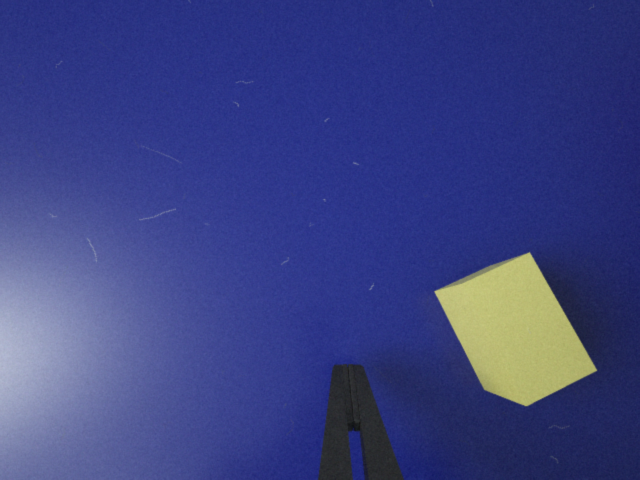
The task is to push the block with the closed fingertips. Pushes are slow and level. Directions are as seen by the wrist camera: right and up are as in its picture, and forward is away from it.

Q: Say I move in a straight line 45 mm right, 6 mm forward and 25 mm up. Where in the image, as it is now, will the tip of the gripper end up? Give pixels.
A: (479, 289)

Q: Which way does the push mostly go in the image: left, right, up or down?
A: right

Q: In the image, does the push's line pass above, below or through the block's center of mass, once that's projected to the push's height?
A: Above it

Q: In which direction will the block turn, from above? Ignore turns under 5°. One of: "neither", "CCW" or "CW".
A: CW

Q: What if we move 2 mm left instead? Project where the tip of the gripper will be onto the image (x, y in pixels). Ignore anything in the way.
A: (340, 368)
